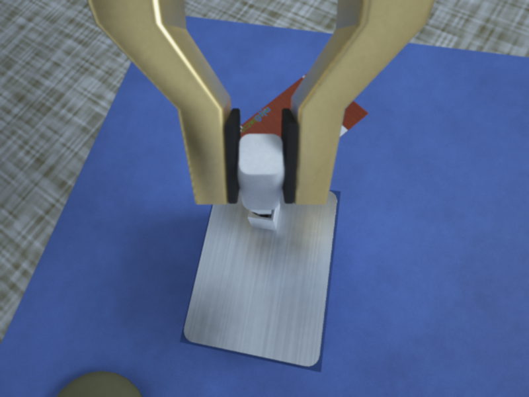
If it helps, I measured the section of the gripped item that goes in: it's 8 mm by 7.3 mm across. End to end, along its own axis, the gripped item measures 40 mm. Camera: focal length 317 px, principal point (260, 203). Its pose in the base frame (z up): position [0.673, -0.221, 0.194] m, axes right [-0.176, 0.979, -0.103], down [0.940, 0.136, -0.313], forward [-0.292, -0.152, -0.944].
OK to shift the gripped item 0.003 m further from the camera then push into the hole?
Not yet. Swing the gripped item's tail end 5° to the left and 3° further from the camera, pivoting on its leading end. Roll it 10° clockwise, as seen from its tail end. Then make that move, and push it straight in.

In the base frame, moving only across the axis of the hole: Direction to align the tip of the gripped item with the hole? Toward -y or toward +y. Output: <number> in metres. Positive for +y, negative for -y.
-0.001

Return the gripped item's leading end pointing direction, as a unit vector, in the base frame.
[-0.01, -0.11, -0.99]

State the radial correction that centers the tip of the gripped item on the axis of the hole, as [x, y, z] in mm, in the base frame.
[-2.5, -0.8, 0.0]

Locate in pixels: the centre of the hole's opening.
(263, 206)

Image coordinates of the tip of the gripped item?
(260, 203)

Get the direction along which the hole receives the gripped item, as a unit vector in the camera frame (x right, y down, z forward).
[0.10, 0.31, 0.94]

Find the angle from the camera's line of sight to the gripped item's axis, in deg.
17°

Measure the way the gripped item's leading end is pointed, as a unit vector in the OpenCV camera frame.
[0.00, 0.29, 0.96]

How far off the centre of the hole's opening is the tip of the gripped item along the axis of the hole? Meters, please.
0.012 m

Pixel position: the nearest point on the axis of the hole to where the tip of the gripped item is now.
(259, 196)

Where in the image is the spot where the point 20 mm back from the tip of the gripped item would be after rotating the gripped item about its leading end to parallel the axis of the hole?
(253, 182)

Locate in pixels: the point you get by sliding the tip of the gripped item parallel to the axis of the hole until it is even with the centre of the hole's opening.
(264, 212)
